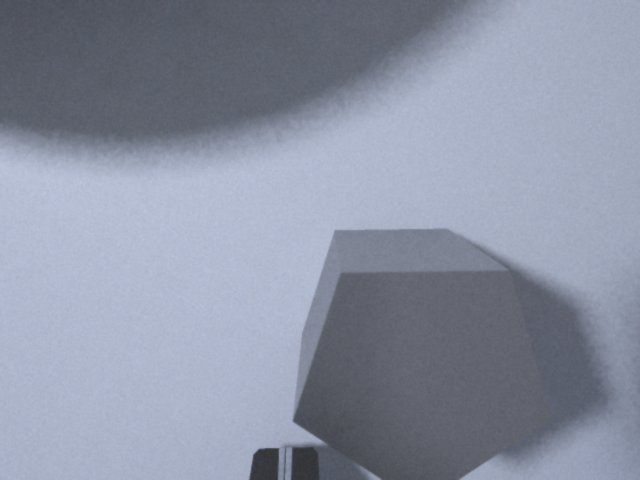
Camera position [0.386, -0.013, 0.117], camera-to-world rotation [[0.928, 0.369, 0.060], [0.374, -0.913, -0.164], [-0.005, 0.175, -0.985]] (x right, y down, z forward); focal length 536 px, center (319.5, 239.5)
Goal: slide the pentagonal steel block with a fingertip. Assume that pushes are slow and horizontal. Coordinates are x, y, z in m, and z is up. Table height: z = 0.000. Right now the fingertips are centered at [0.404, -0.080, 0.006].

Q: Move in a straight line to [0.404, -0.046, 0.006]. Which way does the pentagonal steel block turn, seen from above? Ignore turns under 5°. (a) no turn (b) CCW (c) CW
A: c
